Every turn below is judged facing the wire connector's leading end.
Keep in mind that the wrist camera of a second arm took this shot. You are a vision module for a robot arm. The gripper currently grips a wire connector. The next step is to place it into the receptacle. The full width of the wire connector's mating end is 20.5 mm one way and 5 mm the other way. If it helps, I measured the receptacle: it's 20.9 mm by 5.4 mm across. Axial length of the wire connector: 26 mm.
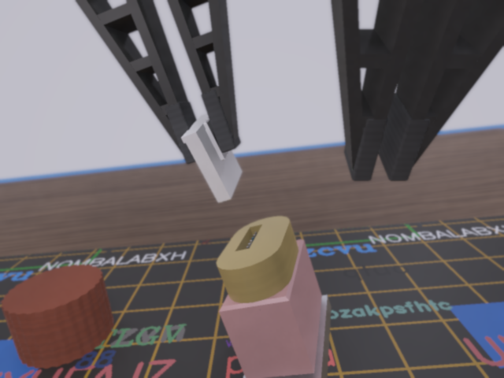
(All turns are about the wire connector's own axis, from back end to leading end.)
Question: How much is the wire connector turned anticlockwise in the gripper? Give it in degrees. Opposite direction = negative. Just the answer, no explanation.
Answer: 8.8
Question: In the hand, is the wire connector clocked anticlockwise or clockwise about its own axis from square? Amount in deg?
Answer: 8.8° anticlockwise
